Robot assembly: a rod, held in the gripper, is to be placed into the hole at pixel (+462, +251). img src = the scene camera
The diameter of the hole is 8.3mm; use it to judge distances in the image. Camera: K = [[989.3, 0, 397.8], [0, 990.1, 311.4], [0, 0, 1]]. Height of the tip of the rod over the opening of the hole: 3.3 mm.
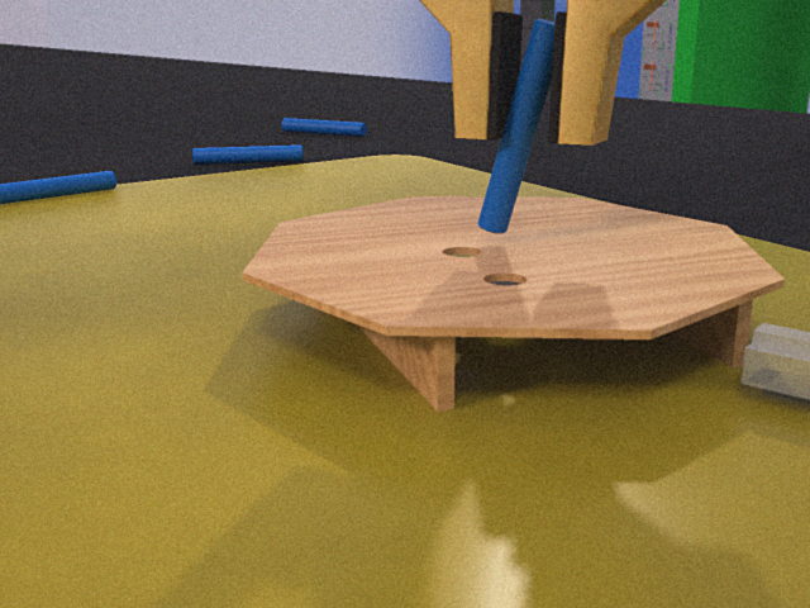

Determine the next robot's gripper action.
Tilt the rod's top 14 deg to the left and 4 deg away from the viewer, pivoting on its tip. Shift the rod 6.1 mm to the left and 7.2 mm toward the viewer. Then guide it straight in.
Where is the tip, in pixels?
(491, 228)
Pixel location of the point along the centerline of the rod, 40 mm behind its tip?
(545, 41)
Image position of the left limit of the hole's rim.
(442, 251)
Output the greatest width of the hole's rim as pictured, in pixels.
40 px
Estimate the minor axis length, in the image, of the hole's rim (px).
10 px
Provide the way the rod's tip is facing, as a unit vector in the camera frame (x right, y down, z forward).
[-0.23, 0.89, 0.40]
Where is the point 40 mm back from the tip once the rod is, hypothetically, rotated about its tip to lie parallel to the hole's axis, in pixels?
(496, 34)
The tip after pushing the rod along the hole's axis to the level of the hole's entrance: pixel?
(491, 243)
